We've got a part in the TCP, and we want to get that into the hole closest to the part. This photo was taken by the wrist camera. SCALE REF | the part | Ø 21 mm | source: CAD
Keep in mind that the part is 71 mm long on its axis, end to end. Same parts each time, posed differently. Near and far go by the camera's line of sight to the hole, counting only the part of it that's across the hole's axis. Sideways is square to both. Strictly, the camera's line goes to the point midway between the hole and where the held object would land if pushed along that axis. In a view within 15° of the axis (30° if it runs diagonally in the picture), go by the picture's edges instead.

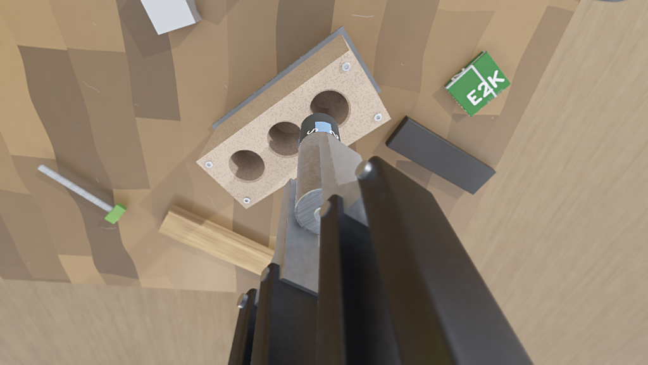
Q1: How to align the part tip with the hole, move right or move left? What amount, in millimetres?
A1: Right, 6.5 mm
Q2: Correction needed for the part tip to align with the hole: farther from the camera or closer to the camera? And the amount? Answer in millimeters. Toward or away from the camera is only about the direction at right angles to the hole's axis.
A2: Closer, 8.0 mm
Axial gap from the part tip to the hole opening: 7.8 mm

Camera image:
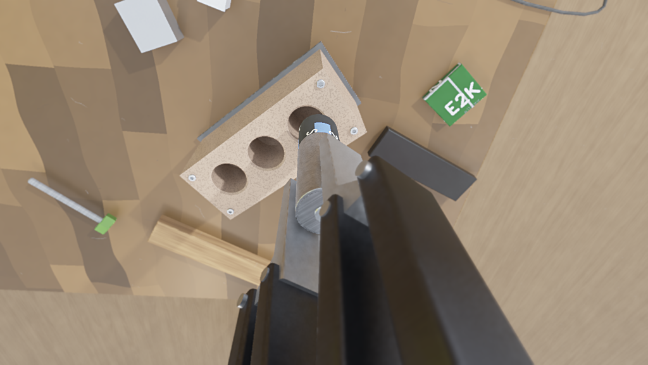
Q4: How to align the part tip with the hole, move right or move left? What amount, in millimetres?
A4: Left, 6.3 mm
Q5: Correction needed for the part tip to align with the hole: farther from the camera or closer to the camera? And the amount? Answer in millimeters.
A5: Closer, 0.3 mm
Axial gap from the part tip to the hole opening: 9.3 mm

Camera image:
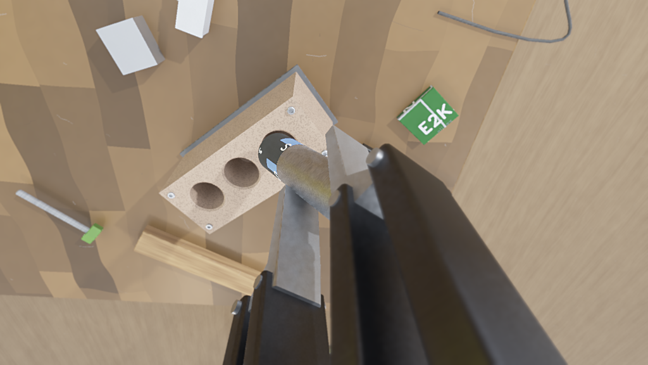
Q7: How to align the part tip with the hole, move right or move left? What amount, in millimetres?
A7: Right, 1.4 mm
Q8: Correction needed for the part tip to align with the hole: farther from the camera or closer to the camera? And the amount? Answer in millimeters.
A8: Farther, 5.8 mm
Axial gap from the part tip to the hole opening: 16.1 mm

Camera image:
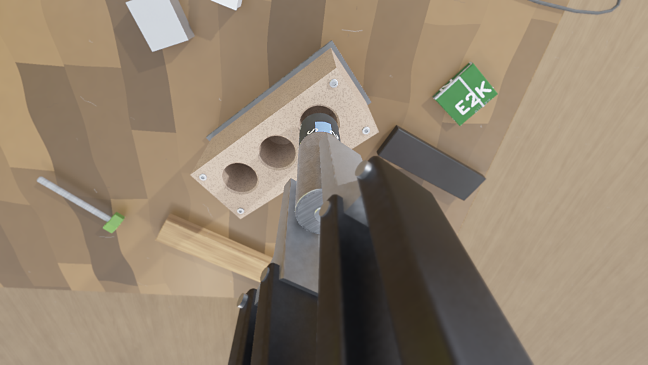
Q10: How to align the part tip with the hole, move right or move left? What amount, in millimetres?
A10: 0.0 mm
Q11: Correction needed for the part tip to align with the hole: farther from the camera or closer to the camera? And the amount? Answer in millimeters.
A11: 0.0 mm
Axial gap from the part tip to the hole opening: 8.5 mm

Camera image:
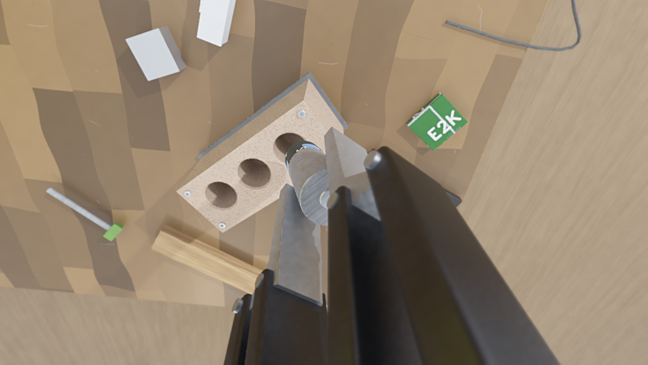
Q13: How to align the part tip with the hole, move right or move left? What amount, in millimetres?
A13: Left, 8.7 mm
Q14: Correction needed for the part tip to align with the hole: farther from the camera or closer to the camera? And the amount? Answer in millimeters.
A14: Farther, 5.2 mm
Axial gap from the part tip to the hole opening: 19.0 mm

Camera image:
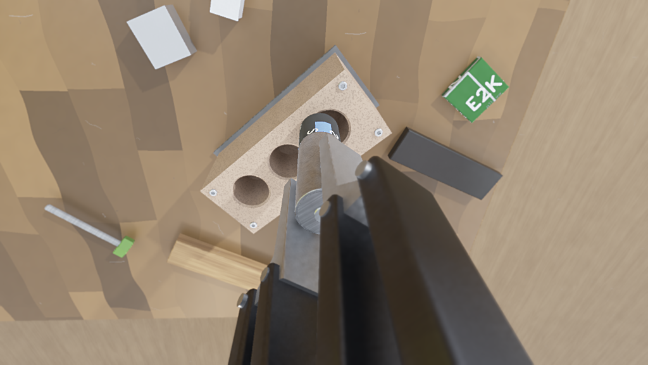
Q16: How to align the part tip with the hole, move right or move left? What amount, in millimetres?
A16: Right, 5.6 mm
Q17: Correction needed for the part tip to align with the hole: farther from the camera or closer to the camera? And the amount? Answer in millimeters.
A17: Farther, 0.9 mm
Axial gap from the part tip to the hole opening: 1.4 mm

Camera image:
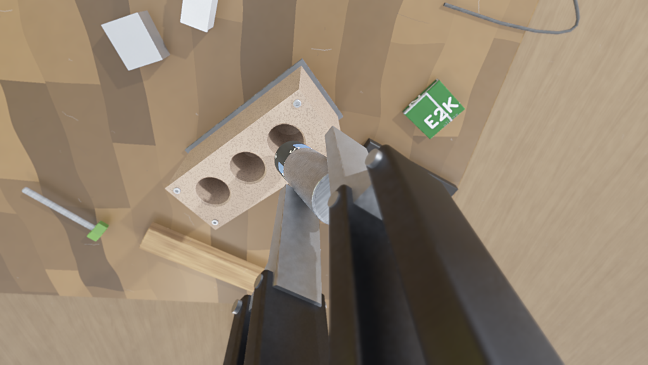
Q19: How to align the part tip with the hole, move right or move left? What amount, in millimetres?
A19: Left, 5.3 mm
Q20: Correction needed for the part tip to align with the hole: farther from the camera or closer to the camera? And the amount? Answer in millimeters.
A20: Closer, 2.8 mm
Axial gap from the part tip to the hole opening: 14.7 mm

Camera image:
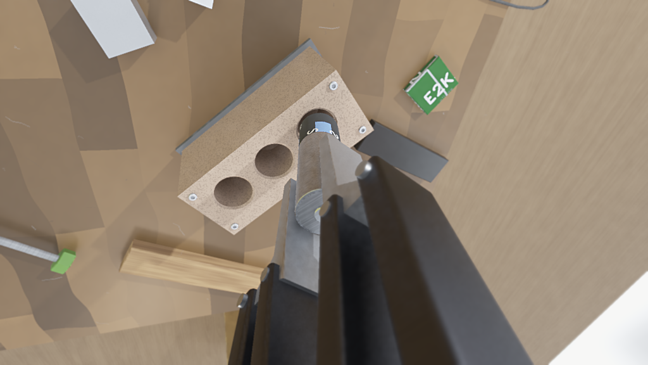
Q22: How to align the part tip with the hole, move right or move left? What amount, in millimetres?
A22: Left, 0.1 mm
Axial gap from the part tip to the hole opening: 3.3 mm
